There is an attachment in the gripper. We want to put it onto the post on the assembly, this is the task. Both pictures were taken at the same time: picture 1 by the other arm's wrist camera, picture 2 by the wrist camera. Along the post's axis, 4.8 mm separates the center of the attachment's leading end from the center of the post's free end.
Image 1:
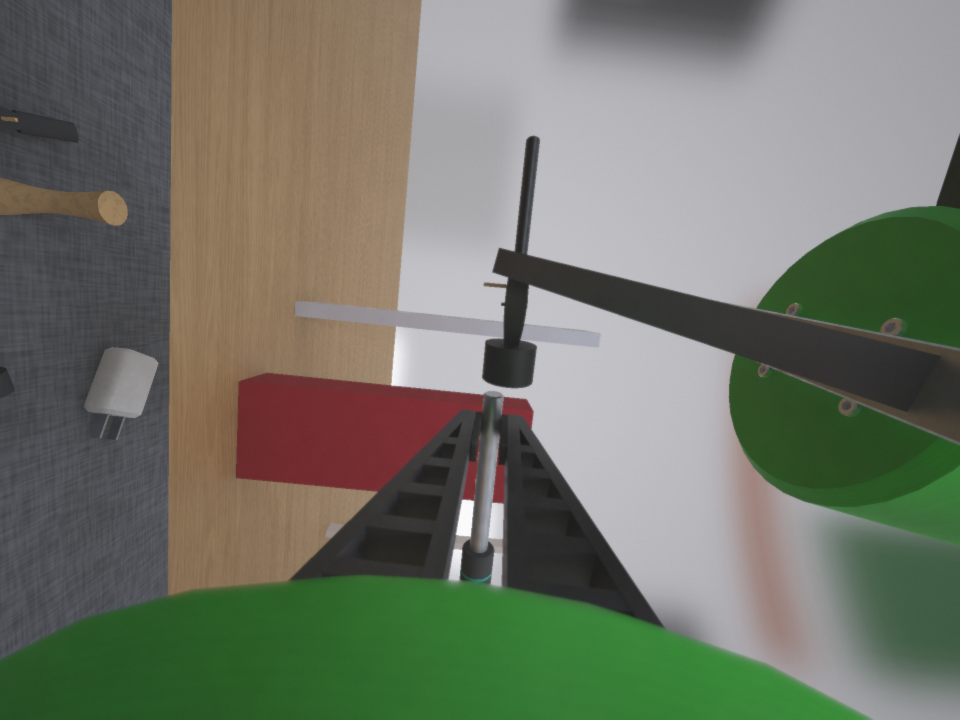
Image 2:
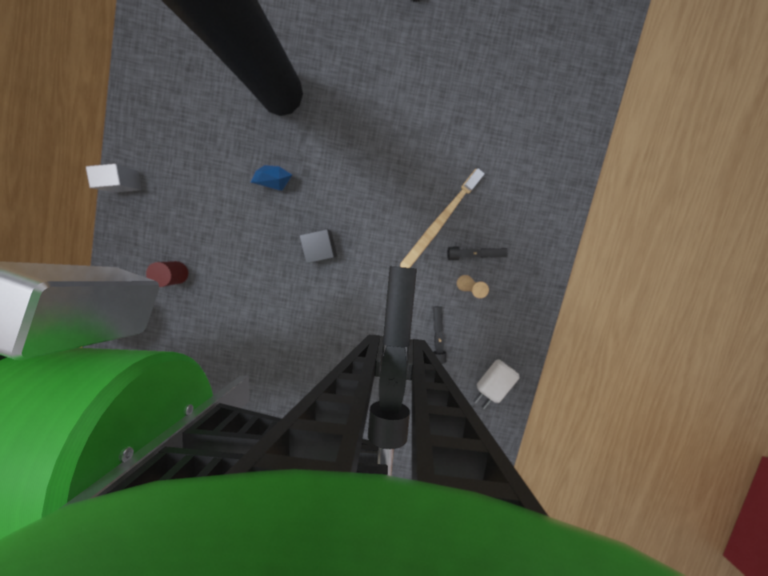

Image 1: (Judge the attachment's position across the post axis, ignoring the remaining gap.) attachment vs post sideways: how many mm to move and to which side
3.7 mm, left
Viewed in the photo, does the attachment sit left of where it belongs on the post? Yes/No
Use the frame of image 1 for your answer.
No
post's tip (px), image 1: (493, 393)
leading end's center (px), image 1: (507, 380)
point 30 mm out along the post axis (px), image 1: (503, 297)
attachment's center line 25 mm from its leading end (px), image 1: (515, 298)
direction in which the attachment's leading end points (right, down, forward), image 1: [-0.09, 0.96, 0.25]
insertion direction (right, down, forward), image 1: [-0.09, 0.96, 0.25]
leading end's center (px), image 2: (387, 437)
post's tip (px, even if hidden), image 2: (386, 443)
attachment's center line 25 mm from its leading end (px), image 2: (393, 376)
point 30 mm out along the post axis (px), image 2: (393, 372)
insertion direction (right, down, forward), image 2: [-0.09, 0.99, 0.11]
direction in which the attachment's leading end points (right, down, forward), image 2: [-0.09, 0.99, 0.11]
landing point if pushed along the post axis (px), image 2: (386, 448)
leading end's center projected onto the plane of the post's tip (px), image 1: (505, 394)
